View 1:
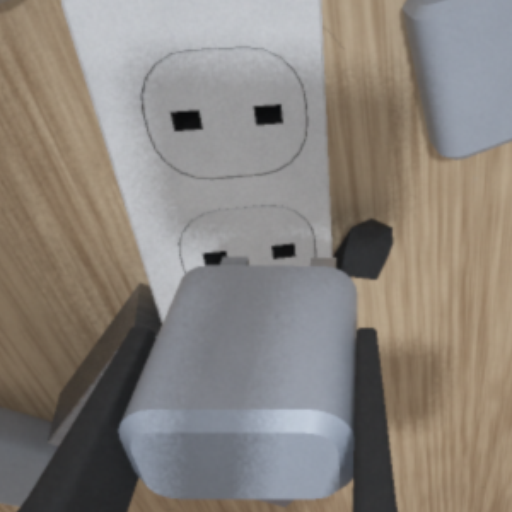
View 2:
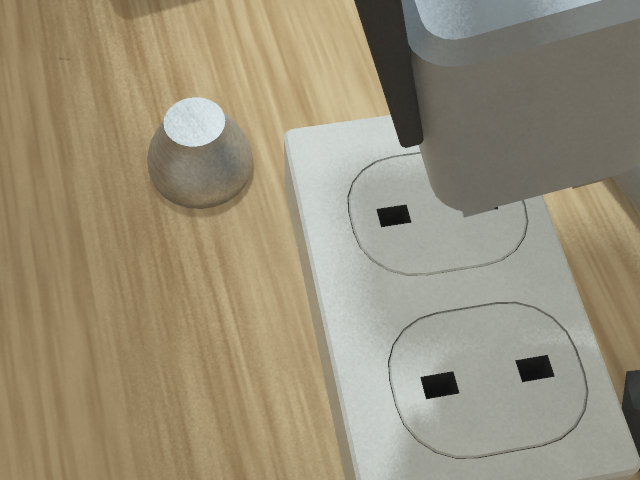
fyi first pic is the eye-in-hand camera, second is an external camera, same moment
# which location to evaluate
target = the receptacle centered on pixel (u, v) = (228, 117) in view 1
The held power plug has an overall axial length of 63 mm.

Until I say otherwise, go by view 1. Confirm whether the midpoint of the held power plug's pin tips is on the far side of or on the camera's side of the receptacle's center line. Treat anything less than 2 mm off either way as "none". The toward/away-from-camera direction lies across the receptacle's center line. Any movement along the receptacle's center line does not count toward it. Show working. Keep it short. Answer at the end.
View 1: tip at x=280, y=262, receptacle at x=228, y=117
View 2: tip at x=530, y=192, receptacle at x=437, y=209
Let g be the gap along the axis, d the offset away from view 1's camera, and s the offset to the right in view 1
s ≈ 8.1 mm
In view 1 it looks 34.2 mm out along the axis: 0.35 g + 0.93 d - 0.06 s = 34.2
In view 2 it looks 7.5 mm out along the axis: 0.55 g - 0.75 d + 0.37 s = 7.5
Solving: g = 39.0 mm, d = 22.6 mm
So: far side
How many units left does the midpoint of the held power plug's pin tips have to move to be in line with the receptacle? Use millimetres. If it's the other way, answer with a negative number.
8.1
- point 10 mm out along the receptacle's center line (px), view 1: x=229, y=132
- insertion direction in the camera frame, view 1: [-0.22, -0.66, 0.72]
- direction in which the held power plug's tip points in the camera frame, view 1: [0.00, -0.67, 0.74]
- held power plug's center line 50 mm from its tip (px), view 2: x=531, y=24
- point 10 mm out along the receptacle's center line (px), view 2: x=442, y=186
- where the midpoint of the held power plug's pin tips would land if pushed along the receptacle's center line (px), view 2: x=494, y=283
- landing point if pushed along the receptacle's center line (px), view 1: x=267, y=190
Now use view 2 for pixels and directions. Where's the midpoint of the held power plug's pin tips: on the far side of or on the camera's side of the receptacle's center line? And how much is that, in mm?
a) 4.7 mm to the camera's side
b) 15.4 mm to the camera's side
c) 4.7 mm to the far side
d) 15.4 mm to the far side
b
